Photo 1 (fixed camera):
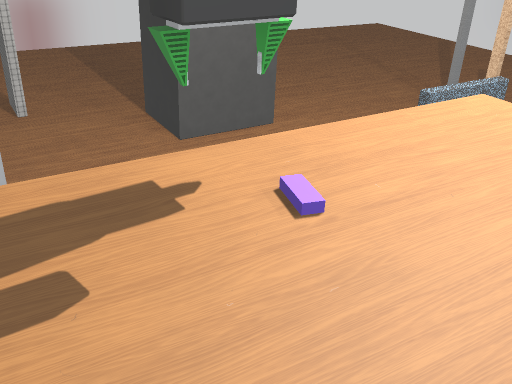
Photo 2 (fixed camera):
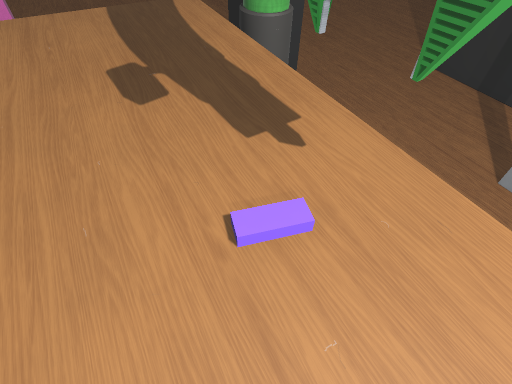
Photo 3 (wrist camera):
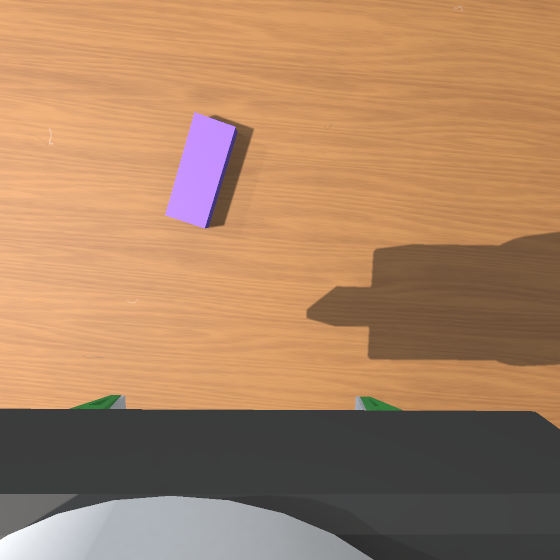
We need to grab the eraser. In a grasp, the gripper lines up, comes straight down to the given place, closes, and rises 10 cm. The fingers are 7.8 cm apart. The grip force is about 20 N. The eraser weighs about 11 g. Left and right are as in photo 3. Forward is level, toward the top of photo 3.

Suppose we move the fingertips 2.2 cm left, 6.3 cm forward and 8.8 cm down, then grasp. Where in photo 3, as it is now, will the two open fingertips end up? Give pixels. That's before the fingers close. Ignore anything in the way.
(140, 216) and (283, 218)

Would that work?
Yes

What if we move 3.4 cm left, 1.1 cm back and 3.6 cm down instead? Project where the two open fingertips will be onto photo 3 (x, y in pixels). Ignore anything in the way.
(81, 387) and (259, 388)

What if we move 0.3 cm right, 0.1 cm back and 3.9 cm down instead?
(167, 362) and (342, 363)

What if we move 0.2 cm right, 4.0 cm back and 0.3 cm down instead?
(142, 501) and (356, 501)

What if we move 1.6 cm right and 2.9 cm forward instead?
(169, 318) and (406, 320)

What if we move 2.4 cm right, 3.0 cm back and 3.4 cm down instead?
(214, 427) and (389, 428)

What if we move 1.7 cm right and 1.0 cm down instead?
(184, 388) and (395, 389)

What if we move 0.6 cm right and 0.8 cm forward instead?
(143, 379) and (374, 381)

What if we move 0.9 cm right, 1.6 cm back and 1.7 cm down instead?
(169, 420) and (367, 420)
